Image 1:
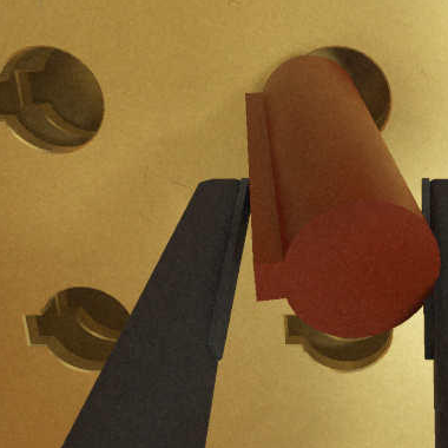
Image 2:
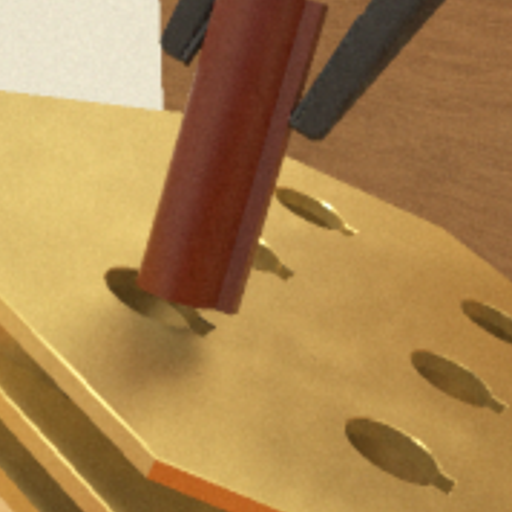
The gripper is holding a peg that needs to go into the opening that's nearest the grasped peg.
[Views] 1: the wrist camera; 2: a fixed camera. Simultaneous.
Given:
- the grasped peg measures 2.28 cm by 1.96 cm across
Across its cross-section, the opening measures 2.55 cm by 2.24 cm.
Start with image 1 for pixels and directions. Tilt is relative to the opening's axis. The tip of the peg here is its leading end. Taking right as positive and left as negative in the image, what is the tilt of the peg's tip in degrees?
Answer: -13°
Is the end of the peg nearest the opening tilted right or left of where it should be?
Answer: left
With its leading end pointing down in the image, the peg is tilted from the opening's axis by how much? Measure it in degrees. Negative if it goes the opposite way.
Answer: -8
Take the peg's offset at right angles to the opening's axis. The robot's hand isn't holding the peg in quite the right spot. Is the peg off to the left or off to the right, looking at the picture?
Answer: It's off to the left.
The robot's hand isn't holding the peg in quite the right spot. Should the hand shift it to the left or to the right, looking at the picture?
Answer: It should shift it to the right.
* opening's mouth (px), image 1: [337, 101]
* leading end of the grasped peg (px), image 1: [310, 101]
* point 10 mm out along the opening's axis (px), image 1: [332, 110]
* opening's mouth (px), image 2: [153, 296]
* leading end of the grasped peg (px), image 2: [179, 294]
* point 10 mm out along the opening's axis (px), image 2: [172, 257]
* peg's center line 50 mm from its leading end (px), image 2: [245, 67]
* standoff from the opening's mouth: 3.9 mm
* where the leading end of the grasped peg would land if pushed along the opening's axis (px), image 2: [172, 309]
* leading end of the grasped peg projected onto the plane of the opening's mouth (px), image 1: [312, 98]
